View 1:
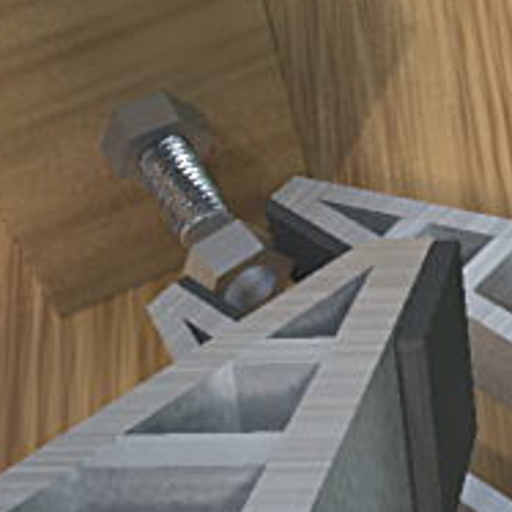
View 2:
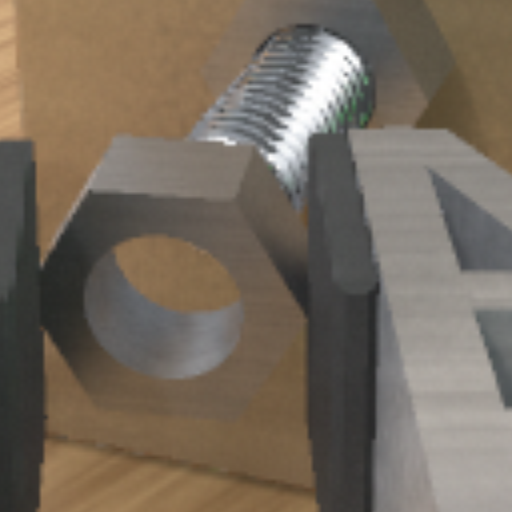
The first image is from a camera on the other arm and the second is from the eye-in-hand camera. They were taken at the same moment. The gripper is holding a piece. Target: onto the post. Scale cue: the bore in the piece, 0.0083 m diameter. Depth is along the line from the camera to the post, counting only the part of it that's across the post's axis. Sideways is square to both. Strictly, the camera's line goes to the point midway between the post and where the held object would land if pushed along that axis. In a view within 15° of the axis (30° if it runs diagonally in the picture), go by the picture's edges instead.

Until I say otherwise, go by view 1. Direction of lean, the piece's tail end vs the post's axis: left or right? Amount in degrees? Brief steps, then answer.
Leading end at x=223, y=258
10 mm back along its center line: x=264, y=302
If it were straight, that would be at x=252, y=310
The difference has a component of 14.0 px right
At about 7.51 px/mm, that's 14.0 / 7.51 = 1.9 mm
Its tail end leans asin(1.9 / 10) = 11° that way, so its leading end points left
Final answer: Right, 11°
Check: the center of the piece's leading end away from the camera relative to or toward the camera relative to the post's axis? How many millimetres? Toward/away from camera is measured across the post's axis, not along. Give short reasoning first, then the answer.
View 1: leading end at x=223, y=258, post at x=208, y=232
View 2: leading end at x=188, y=245, post at x=222, y=202
Let g be the gap along the axis, d the offset away from view 1's camera, and s the offset to the right in view 1
s ≈ 0.0 mm
In view 1 it looks 4.1 mm out along the axis: 0.8 g + 0.61 d = 4.1
In view 2 it looks 0.0 mm across the axis (right is positive): 0.63 d + 0.78 s = 0.0
Solving: g = 5.1 mm, d = 0.0 mm
Final answer: 0.0 mm
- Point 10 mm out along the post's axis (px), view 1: x=236, y=283
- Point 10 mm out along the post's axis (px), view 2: x=154, y=289
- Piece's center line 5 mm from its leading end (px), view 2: x=170, y=291
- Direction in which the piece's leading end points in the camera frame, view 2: [0.21, -0.45, 0.87]
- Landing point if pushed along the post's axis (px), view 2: x=222, y=202
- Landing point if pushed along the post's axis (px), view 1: x=208, y=232
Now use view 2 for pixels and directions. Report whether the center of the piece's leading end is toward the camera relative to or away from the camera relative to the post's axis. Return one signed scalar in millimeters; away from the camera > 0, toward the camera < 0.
0.0
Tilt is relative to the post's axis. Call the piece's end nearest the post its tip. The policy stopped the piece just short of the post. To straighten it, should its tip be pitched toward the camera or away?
Its tip should be pitched toward the camera.
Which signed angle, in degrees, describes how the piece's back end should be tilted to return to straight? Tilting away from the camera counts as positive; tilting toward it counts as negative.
+7°
